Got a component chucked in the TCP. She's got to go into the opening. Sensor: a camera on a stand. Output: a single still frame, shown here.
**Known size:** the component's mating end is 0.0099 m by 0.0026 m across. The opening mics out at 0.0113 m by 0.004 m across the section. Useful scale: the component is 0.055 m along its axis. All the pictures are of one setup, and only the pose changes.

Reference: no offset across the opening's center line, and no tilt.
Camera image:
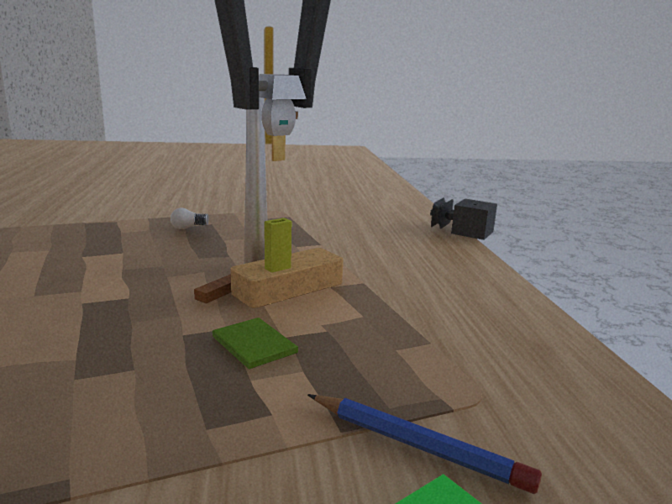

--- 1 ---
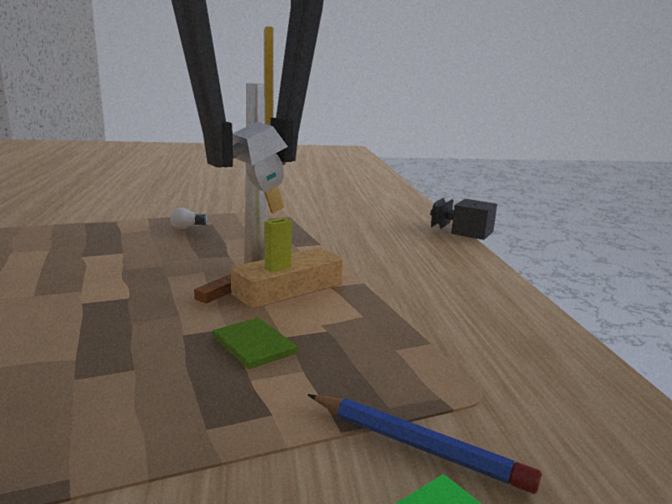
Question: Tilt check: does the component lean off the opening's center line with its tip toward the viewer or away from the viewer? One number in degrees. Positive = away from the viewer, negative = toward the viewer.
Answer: 13
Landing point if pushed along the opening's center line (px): [277, 233]
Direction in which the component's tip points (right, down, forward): [0.21, 0.81, 0.55]
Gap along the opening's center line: 16 mm

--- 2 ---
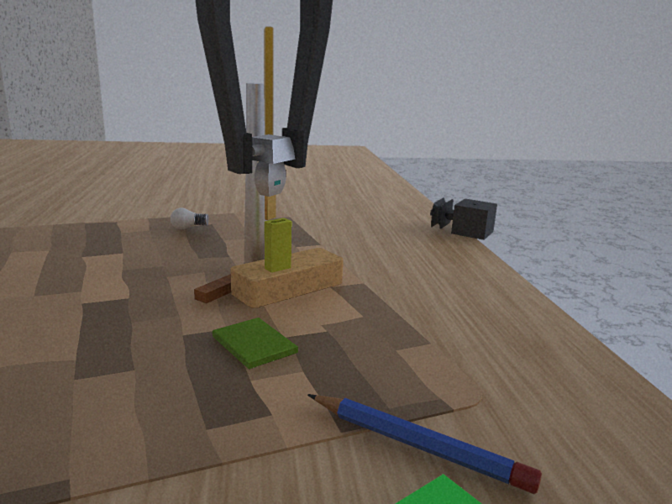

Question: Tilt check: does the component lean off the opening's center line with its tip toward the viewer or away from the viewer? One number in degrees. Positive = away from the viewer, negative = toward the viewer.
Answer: 0
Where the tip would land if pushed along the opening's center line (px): [270, 223]
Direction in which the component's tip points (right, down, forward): [-0.04, 0.94, 0.33]
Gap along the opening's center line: 4 mm

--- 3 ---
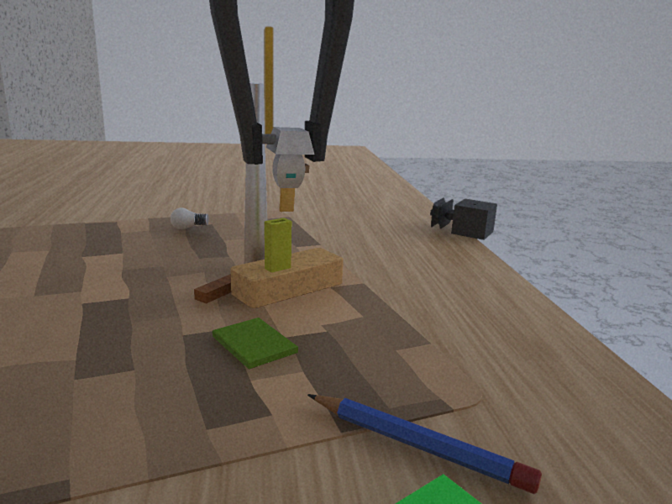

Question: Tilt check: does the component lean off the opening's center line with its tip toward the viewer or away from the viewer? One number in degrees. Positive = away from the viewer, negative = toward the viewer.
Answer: 0
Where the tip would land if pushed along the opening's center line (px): [286, 224]
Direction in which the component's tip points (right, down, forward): [-0.08, 0.94, 0.33]
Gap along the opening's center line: 10 mm

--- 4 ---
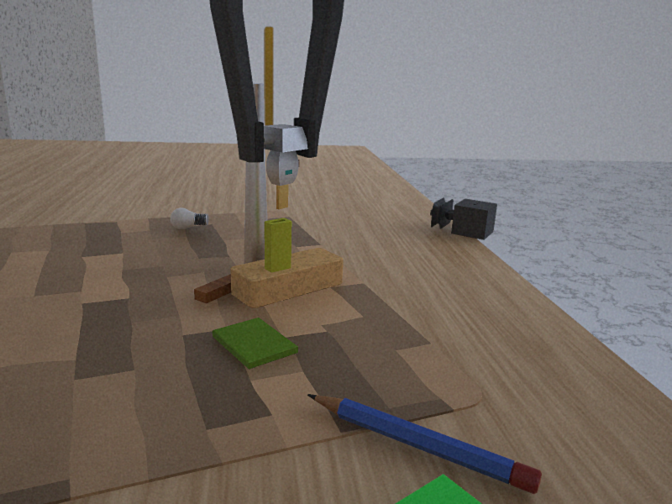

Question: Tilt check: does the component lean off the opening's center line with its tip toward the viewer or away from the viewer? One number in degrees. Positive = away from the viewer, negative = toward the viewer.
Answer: 0
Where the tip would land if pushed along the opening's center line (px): [282, 222]
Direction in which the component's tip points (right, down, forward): [-0.04, 0.94, 0.33]
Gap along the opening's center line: 11 mm

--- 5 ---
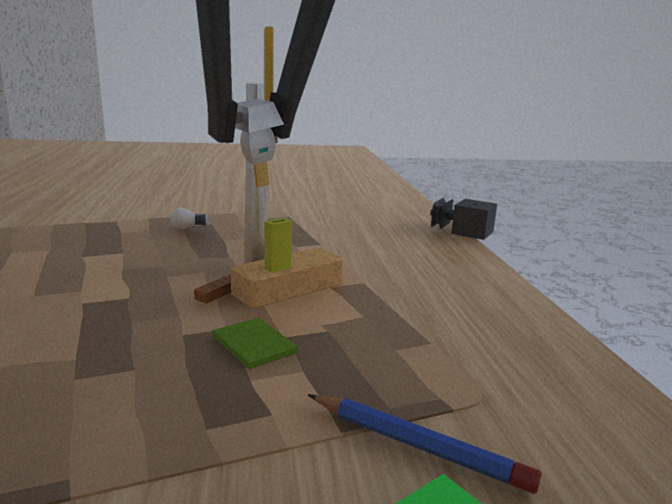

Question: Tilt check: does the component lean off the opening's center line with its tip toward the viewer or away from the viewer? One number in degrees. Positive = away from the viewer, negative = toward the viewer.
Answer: 7
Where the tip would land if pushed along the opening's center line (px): [263, 223]
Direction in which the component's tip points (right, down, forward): [0.05, 0.89, 0.46]
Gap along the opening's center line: 26 mm

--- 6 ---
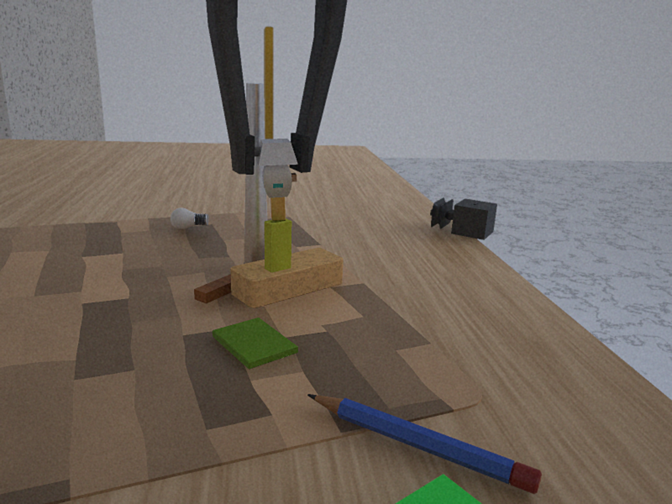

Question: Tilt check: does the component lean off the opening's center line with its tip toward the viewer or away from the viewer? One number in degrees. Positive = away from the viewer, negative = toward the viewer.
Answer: 0
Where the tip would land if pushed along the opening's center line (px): [278, 220]
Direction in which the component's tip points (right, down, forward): [0.00, 0.94, 0.34]
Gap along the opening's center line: 0 mm
